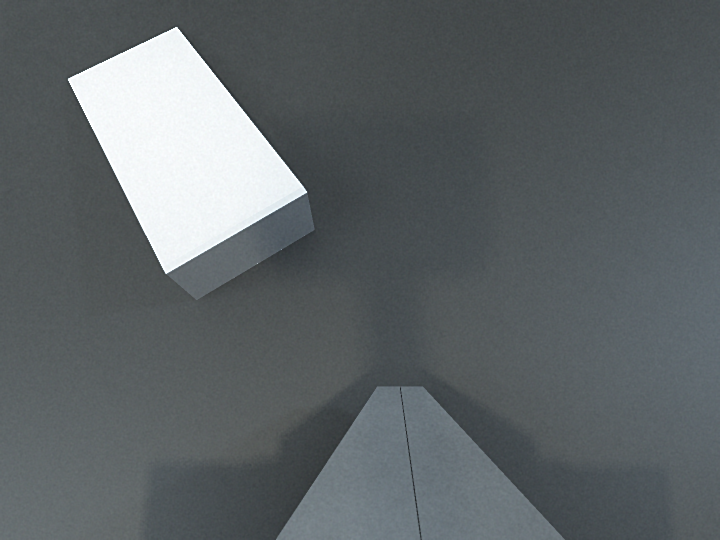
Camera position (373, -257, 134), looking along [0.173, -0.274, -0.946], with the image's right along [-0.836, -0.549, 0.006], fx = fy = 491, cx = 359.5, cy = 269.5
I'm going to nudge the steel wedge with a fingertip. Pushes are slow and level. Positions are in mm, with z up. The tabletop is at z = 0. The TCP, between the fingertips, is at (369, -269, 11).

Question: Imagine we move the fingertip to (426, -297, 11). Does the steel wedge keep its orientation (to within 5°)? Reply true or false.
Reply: false

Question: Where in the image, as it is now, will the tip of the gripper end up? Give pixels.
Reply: (277, 200)

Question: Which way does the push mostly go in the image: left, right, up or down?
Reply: up

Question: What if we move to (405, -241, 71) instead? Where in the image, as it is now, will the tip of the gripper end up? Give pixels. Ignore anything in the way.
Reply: (72, 403)

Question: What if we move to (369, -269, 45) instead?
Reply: (414, 393)
